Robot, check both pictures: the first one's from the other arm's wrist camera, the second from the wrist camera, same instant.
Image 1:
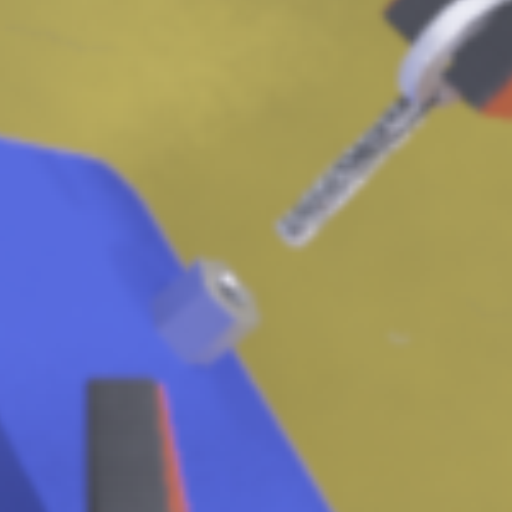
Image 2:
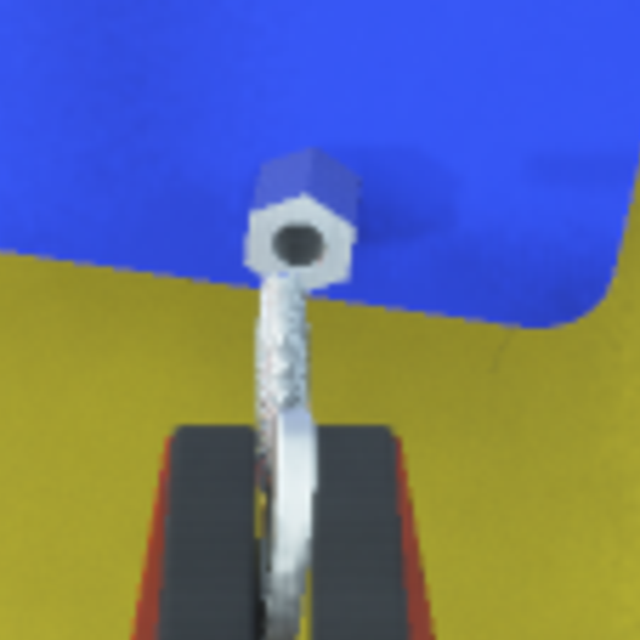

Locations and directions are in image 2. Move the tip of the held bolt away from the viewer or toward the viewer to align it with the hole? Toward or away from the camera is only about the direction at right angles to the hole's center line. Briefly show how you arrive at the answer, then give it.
Image 2: tip at x=283, y=291, hole at x=299, y=246
Image 1: tip at x=288, y=234, hole at x=229, y=290
Let g be the gap along the axis, d the offset away from image 2's camera, and s the offset to the right in image 2
s ≈ -0.8 mm
In image 2 it looks 4.9 mm out along the axis: 0.54 g + 0.84 d = 4.9
In image 1 it looks 12.1 mm out along the axis: 0.92 g + 0.35 d + 0.16 s = 12.1
Solving: g = 14.7 mm, d = -3.6 mm
Answer: away

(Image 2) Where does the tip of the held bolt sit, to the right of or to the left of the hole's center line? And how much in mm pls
0.8 mm left

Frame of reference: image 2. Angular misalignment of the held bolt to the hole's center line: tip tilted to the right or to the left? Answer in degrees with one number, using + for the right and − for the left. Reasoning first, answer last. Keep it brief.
Tip at x=283, y=291
30 mm back along its center line: x=283, y=474
If it were straight, that would be at x=249, y=473
The difference has a component of 33.0 px to the right
At about 10.93 px/mm, that's 33.0 / 10.93 = 3.0 mm
Its rear end leans asin(3.0 / 30) = 6° that way, so its tip points to the left
Answer: -6

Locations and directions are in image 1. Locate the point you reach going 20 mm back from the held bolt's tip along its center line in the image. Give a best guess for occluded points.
x=380, y=139

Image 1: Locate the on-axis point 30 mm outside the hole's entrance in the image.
x=374, y=168

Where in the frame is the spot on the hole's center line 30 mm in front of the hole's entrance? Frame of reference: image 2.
x=270, y=409

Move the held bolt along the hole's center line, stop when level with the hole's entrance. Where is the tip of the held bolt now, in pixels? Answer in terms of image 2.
x=296, y=218

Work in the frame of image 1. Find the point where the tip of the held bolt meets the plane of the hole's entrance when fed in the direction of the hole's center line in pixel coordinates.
x=219, y=293
